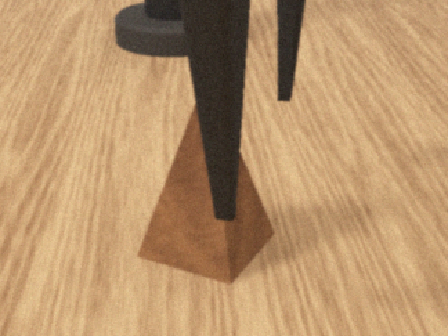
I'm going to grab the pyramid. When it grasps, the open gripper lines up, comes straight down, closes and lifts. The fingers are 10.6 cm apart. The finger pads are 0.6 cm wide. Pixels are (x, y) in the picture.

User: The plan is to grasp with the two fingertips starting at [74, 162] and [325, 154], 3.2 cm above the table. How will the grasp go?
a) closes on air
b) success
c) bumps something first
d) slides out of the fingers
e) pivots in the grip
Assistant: d
